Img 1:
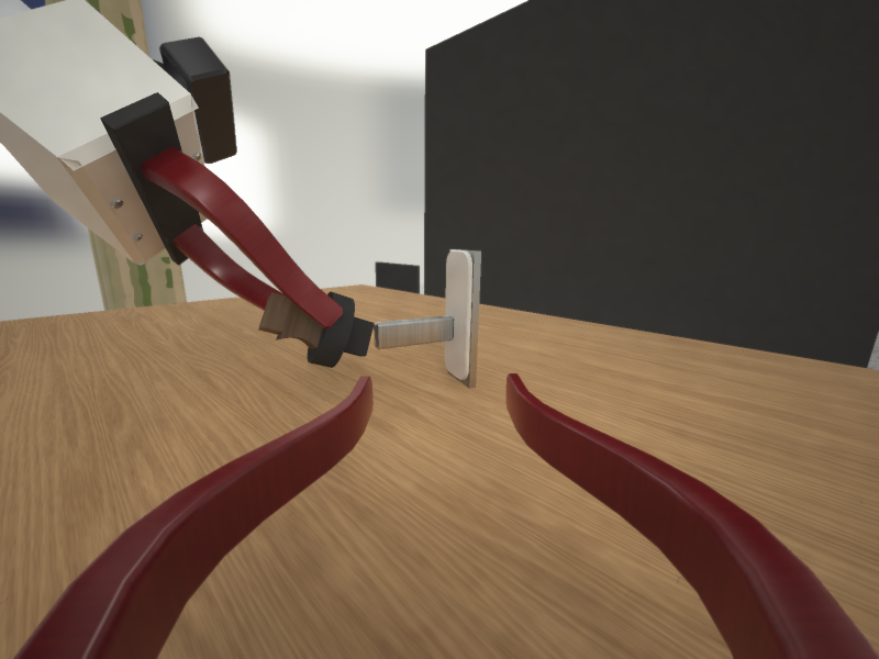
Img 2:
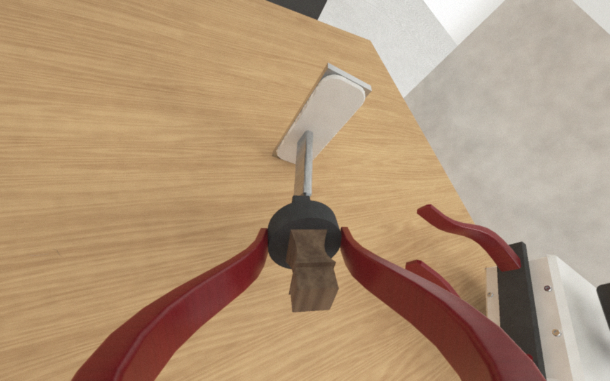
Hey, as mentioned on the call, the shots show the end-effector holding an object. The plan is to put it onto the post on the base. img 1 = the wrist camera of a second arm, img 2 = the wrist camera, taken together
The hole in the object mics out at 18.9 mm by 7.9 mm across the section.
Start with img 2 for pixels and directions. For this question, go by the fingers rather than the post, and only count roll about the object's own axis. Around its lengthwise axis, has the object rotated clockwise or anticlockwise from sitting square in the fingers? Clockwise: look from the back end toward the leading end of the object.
clockwise
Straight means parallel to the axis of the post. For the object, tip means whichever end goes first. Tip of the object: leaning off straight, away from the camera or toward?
Away
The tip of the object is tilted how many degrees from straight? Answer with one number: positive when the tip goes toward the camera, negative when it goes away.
-20°
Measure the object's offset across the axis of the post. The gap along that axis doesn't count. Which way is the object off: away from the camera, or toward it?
away
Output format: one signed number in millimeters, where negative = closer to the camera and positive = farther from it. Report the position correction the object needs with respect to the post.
-1.4
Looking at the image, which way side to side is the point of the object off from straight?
Left
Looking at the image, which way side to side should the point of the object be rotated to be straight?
Right
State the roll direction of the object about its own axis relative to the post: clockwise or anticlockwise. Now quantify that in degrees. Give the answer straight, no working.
18° anticlockwise
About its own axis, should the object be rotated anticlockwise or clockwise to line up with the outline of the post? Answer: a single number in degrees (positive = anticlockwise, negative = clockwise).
-18
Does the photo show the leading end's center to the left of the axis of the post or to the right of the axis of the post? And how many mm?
1.8 mm left
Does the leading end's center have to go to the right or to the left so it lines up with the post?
right
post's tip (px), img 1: (374, 336)
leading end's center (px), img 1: (367, 339)
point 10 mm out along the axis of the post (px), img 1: (358, 338)
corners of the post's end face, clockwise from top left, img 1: (373, 324), (375, 325), (375, 347), (374, 346)
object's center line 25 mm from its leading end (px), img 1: (328, 329)
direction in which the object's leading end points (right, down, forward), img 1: [0.83, 0.28, 0.48]
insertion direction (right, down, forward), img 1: [0.90, -0.09, 0.43]
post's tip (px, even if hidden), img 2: (302, 201)
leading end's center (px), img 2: (299, 208)
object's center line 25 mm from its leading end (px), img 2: (304, 238)
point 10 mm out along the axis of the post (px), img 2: (301, 215)
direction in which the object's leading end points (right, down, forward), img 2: [-0.13, -0.62, 0.77]
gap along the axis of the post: 4.4 mm
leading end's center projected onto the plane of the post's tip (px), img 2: (299, 202)
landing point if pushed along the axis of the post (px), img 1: (374, 339)
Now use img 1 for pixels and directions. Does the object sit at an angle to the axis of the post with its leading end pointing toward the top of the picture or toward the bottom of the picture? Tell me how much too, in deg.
21° down
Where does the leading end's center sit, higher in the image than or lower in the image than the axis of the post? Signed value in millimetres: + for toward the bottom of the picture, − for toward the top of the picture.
1.7
